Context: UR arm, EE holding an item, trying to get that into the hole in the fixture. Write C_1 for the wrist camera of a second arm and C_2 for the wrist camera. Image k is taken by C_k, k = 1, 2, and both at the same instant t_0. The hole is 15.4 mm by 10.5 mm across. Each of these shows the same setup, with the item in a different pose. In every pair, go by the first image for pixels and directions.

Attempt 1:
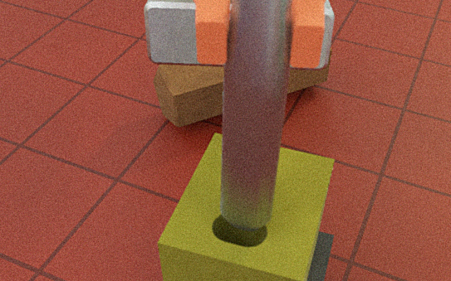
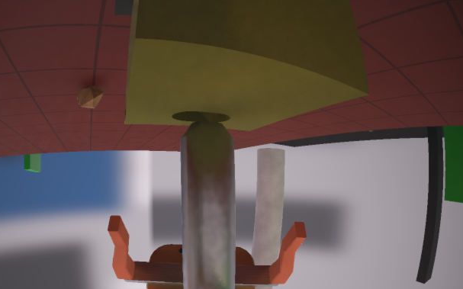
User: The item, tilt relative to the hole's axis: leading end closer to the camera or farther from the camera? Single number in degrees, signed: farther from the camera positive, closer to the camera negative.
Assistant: -3.9
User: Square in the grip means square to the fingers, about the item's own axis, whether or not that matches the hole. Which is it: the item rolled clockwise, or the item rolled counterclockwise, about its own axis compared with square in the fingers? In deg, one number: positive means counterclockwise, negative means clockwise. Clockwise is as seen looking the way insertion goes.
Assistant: -15.4
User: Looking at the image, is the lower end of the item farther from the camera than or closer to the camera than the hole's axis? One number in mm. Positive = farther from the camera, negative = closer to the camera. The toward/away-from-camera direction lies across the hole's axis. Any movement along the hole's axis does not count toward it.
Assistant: +0.7
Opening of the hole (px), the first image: [239, 229]
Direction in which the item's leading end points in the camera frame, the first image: [-0.05, 0.73, 0.68]

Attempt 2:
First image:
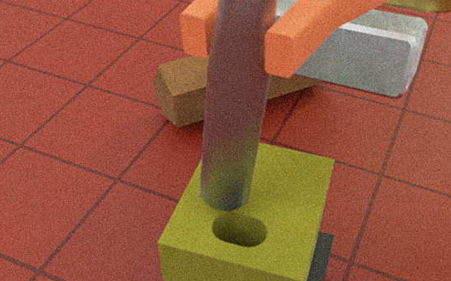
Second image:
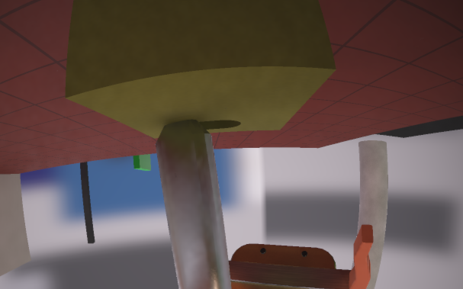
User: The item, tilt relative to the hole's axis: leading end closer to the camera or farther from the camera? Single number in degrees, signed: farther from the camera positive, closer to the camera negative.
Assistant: +2.2
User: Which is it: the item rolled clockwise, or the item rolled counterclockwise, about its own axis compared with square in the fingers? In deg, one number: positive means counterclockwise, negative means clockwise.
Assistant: +18.9
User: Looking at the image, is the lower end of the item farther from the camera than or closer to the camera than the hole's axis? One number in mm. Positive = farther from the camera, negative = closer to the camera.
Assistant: +8.9
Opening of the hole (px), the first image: [239, 229]
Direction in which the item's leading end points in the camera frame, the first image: [-0.11, 0.65, 0.75]

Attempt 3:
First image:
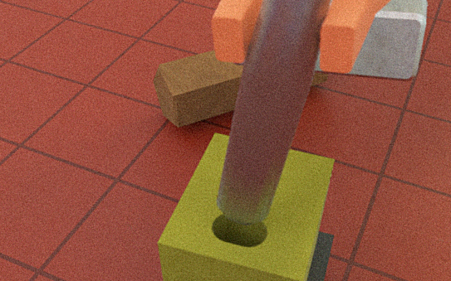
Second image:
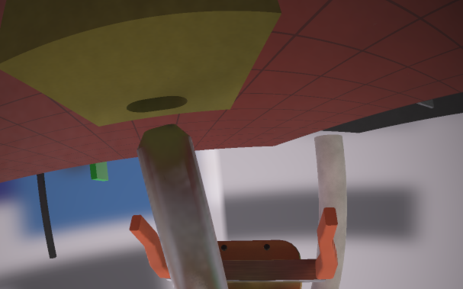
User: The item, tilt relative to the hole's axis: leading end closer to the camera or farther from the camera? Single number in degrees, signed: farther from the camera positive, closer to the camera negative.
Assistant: +1.3
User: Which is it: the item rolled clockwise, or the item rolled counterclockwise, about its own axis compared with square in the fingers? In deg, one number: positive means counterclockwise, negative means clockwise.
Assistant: +0.2
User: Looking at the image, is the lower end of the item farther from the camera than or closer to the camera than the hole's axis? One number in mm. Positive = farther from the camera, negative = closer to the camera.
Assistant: -0.5
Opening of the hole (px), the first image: [239, 229]
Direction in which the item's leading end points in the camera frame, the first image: [-0.17, 0.66, 0.74]

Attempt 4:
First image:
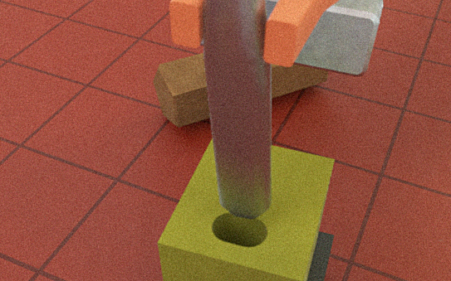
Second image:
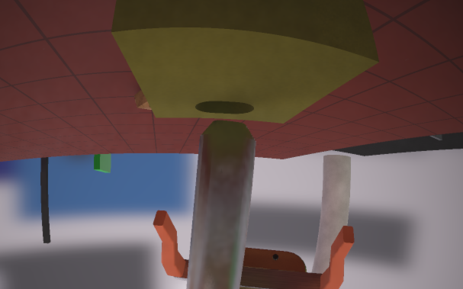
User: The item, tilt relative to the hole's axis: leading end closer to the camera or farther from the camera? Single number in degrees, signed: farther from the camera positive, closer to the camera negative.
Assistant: -0.9
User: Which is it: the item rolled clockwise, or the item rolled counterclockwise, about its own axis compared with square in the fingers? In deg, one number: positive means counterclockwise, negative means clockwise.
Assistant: 0.0
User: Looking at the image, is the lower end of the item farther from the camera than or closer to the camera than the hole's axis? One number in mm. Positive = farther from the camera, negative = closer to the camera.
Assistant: +2.5
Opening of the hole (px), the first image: [239, 229]
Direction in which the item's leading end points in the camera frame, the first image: [0.04, 0.70, 0.71]
